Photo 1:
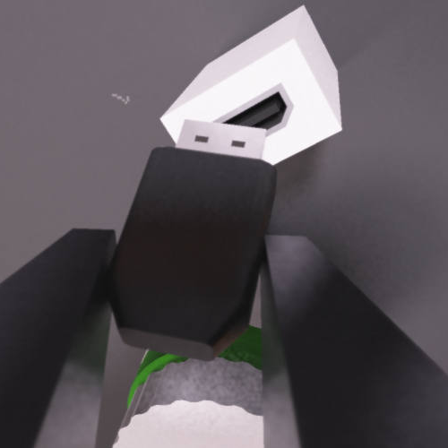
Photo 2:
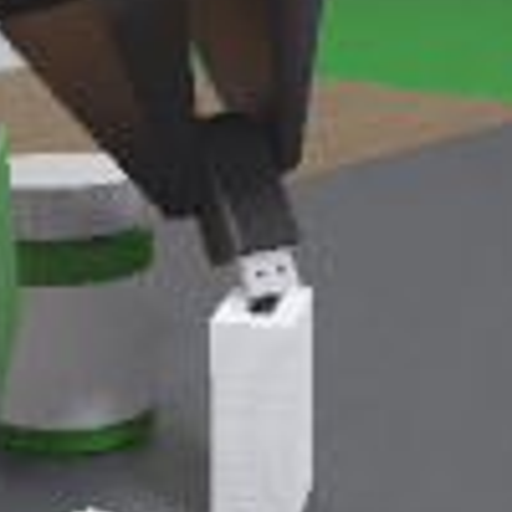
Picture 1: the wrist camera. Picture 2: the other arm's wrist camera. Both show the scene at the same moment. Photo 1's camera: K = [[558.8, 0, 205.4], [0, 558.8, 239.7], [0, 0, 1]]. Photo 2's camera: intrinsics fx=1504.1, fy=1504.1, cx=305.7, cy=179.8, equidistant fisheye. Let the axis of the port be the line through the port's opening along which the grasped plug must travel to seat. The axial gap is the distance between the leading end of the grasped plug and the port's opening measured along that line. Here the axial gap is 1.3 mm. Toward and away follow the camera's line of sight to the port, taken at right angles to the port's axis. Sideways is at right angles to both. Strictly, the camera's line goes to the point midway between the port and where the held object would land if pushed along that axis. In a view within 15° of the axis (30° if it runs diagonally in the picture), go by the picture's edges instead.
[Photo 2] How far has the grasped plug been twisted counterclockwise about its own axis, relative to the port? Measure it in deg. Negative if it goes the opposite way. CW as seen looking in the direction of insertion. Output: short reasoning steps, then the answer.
Across its tip, its midline runs from (246, 300) to (293, 289)
Matched to the port, that would run from (263, 293) to (277, 295)
So it's rolled about 35° clockwise
Final answer: -35

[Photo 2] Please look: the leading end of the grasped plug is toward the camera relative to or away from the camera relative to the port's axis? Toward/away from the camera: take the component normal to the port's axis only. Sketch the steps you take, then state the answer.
Photo 2: tip at (270, 294), port at (263, 305)
Photo 1: tip at (225, 132), port at (248, 124)
Let g be the gap along the axis, d the offset away from photo 2's camera, and s the offset to the right in photo 2
s ≈ 1.6 mm
In photo 2 it looks 2.3 mm out along the axis: 0.96 g + 0.28 d = 2.3
In photo 1 it looks 2.7 mm out along the axis: 0.32 g + 0.83 d - 0.47 s = 2.7
Solving: g = 1.3 mm, d = 3.6 mm
Final answer: away

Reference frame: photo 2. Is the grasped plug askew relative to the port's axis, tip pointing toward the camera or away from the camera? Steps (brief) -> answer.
If it were straight, the grasped plug would be seen about 74° from end-on
It's seen about 96° from end-on
Its rear end leans 96 - 74 = 22° away from the camera, so its tip points toward the camera
Final answer: toward
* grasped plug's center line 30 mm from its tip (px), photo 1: (183, 283)
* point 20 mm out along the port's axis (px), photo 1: (231, 166)
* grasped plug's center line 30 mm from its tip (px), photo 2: (226, 160)
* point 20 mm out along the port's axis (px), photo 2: (262, 211)
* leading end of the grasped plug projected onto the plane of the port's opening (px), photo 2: (270, 300)
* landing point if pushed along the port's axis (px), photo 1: (226, 130)
